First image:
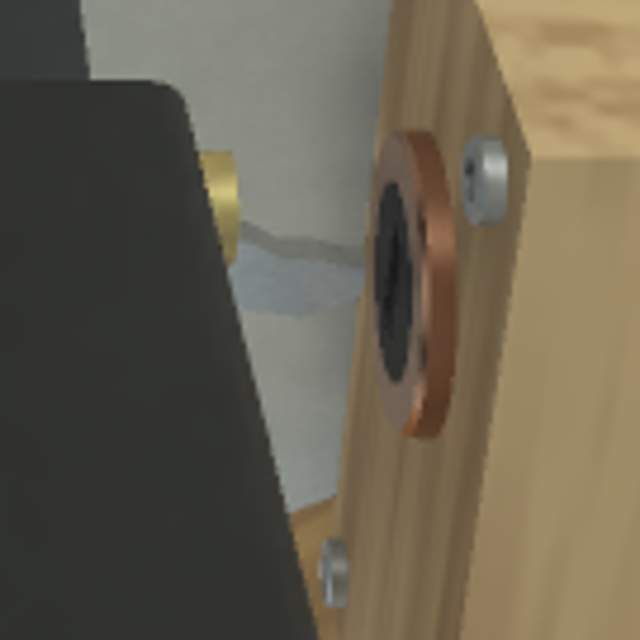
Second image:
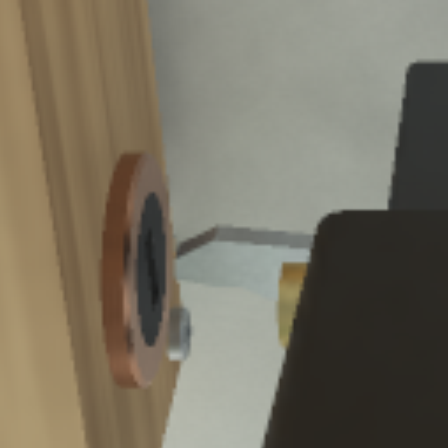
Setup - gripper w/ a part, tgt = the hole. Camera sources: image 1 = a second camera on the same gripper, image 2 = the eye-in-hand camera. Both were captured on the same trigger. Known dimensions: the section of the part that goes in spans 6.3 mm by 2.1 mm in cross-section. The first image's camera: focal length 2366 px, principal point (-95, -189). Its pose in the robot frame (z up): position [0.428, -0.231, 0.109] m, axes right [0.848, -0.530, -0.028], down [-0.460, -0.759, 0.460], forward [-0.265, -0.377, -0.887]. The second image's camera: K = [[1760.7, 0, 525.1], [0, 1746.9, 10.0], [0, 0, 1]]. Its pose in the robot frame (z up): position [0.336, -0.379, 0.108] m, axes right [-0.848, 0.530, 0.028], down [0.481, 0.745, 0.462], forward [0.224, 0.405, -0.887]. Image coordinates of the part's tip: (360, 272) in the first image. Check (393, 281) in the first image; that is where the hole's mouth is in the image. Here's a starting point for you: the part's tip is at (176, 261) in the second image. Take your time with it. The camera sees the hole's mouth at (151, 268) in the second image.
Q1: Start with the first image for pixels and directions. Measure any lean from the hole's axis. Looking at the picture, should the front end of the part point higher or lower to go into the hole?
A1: higher
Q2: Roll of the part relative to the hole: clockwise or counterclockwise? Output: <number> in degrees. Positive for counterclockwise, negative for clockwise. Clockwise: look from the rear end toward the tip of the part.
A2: 0
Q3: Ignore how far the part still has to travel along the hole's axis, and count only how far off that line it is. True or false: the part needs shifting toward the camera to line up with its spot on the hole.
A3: True
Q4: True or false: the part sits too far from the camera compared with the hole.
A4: True
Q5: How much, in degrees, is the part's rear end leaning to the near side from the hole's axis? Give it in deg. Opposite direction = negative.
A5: +5
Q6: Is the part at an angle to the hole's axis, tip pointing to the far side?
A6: Yes
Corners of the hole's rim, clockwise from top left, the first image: (394, 221), (402, 250), (391, 340), (384, 311)
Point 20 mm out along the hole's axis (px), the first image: (63, 275)
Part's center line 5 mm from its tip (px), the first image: (280, 262)
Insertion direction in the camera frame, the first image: [1.00, 0.01, -0.02]
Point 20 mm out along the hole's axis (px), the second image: (404, 264)
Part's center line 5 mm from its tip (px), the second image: (239, 267)
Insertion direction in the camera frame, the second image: [-1.00, 0.01, -0.02]
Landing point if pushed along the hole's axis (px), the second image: (153, 261)
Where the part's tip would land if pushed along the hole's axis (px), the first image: (390, 273)
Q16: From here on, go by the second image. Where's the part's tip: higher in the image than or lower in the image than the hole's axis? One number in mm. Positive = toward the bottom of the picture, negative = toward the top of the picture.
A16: -0.6
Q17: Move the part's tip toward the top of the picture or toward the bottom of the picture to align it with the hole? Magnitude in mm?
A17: 0.6 mm down
